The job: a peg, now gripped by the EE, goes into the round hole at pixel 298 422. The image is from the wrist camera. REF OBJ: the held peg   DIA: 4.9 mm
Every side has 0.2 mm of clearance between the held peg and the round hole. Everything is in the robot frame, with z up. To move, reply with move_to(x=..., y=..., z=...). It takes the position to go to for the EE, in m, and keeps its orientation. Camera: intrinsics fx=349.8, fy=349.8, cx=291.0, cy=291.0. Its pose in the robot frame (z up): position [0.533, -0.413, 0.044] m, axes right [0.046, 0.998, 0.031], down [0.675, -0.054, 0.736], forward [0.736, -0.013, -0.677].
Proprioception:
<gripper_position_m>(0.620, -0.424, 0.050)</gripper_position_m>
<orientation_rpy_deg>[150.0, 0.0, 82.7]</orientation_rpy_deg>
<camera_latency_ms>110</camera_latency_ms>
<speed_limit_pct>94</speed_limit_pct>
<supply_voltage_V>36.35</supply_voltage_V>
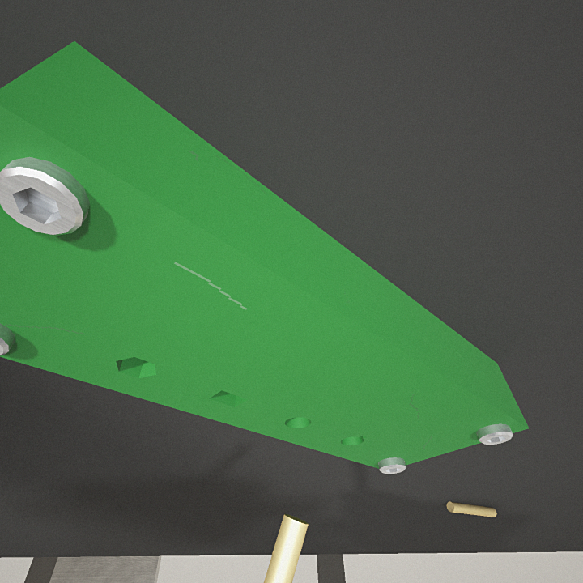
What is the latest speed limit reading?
94%
